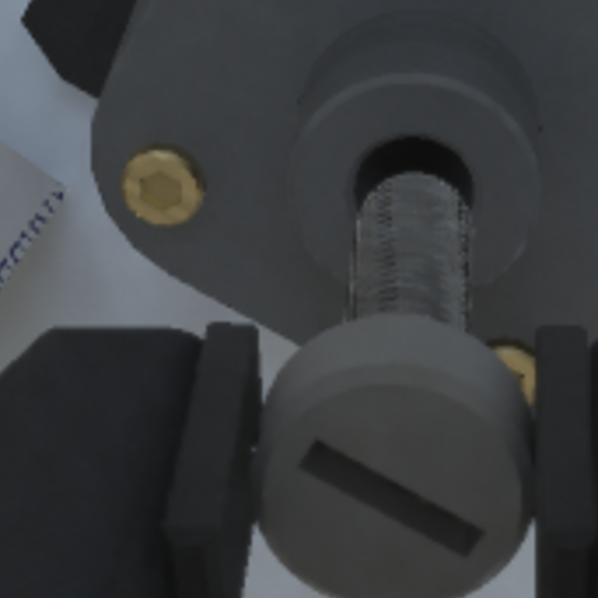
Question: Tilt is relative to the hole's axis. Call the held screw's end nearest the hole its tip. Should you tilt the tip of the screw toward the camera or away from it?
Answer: toward
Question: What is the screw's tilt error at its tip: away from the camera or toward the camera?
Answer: The tip is off by 5° away from the camera.
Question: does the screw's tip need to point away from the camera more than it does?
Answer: no
